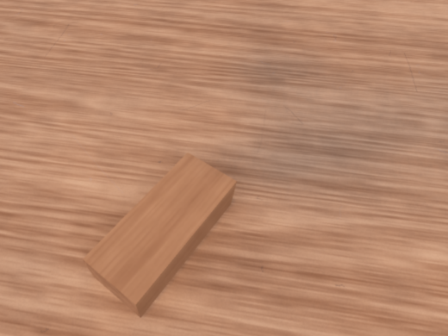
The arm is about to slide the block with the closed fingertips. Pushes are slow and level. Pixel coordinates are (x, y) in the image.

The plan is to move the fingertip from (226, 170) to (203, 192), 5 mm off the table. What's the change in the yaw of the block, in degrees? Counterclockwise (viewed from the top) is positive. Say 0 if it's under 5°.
0
